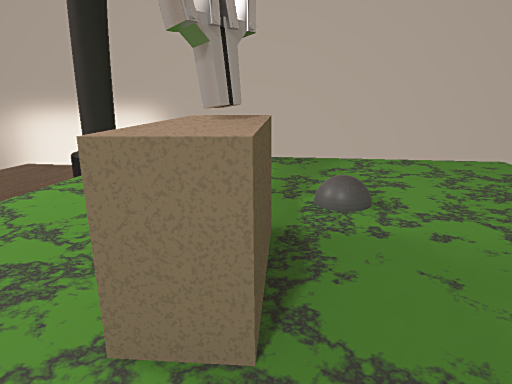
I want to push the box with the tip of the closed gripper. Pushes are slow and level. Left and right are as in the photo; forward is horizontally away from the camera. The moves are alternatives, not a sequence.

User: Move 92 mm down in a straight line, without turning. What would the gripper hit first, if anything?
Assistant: The box

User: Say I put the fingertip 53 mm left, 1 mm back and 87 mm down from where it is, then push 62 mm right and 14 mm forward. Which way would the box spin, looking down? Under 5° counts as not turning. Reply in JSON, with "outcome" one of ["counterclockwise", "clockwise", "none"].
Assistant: {"outcome": "clockwise"}

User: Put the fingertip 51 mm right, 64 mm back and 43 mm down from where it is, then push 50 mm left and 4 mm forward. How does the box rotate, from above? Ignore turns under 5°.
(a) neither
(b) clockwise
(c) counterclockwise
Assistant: b

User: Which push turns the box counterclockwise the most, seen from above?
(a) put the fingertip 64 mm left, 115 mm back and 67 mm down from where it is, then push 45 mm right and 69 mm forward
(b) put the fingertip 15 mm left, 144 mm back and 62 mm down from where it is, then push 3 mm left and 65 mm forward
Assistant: (a)

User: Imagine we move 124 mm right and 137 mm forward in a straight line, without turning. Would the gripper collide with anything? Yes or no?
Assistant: No

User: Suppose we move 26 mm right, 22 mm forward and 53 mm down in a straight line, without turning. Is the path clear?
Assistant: No.
